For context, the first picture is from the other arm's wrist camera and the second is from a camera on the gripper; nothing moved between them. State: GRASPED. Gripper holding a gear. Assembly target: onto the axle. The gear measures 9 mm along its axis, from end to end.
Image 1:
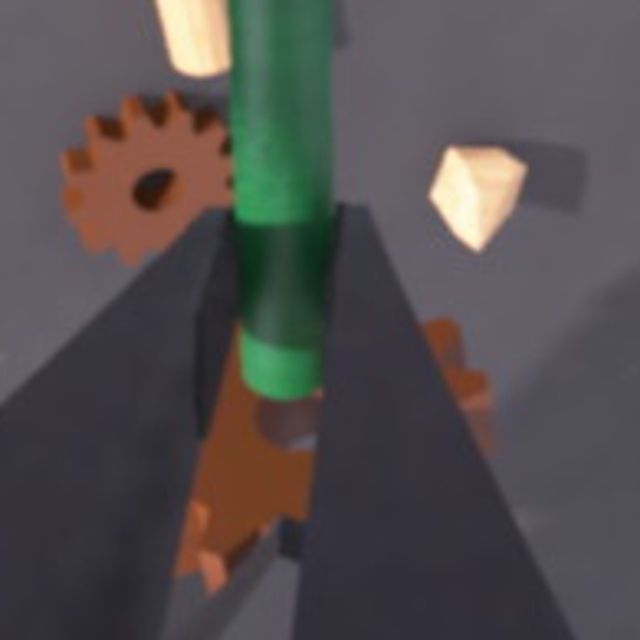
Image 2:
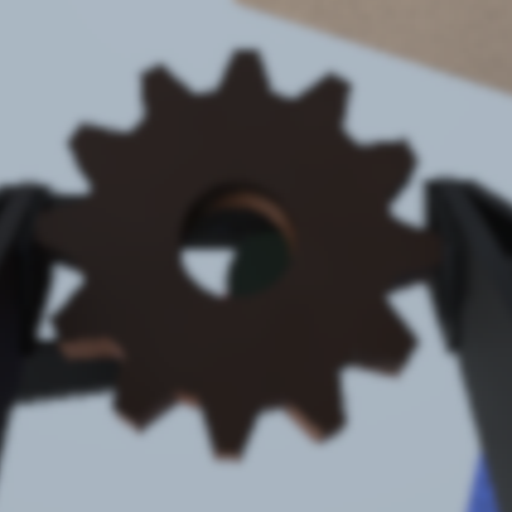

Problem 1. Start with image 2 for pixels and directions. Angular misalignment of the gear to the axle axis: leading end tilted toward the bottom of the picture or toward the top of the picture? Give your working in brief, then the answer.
Leading end at (237, 258)
10 mm back along its center line: (237, 235)
If it were straight, that would be at (235, 249)
The difference has a component of 14.5 px toward the top of the picture
At about 10.91 px/mm, that's 14.5 / 10.91 = 1.3 mm
Its back end leans asin(1.3 / 10) = 7° that way, so its leading end points toward the bottom of the picture
Answer: down
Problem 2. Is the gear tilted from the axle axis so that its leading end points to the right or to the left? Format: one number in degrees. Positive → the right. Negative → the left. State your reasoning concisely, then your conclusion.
Leading end at (237, 258)
10 mm back along its center line: (237, 235)
If it were straight, that would be at (235, 249)
The difference has a component of 1.7 px to the right
At about 10.7 px/mm, that's 1.7 / 10.7 = 0.2 mm
Its back end leans asin(0.2 / 10) = 1° that way, so its leading end points to the left
Answer: -1
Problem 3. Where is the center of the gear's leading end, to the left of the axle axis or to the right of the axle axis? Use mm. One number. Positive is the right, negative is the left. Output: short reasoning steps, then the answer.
Leading end at (237, 258), axle at (273, 280)
Gap along the axis ≈ 2.7 mm
Pushed straight on, it lands at (238, 261)
Its miss has a component of 35.0 px to the left
Scale that way ≈ 9.83 px/mm
Offset = 35.0 / 9.83 = 3.6 mm
Answer: -3.6
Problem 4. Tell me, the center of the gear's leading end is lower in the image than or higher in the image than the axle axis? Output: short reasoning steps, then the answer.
Leading end at (237, 258), axle at (273, 280)
Gap along the axis ≈ 2.7 mm
Pushed straight on, it lands at (238, 261)
Its miss has a component of 20.0 px toward the top of the picture
Scale that way ≈ 10.08 px/mm
Offset = 20.0 / 10.08 = 2.0 mm
Answer: higher
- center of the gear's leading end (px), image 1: (306, 409)
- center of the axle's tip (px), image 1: (289, 365)
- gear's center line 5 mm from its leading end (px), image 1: (314, 444)
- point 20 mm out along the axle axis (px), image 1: (293, 507)
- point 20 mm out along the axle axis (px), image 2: (274, 265)
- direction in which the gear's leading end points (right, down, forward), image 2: [0.03, 0.43, 0.90]
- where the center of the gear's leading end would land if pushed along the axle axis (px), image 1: (306, 389)
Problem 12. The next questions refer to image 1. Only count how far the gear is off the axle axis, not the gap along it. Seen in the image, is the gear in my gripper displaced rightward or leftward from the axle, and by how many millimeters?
Rightward, 1.8 mm
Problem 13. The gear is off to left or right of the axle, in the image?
Right
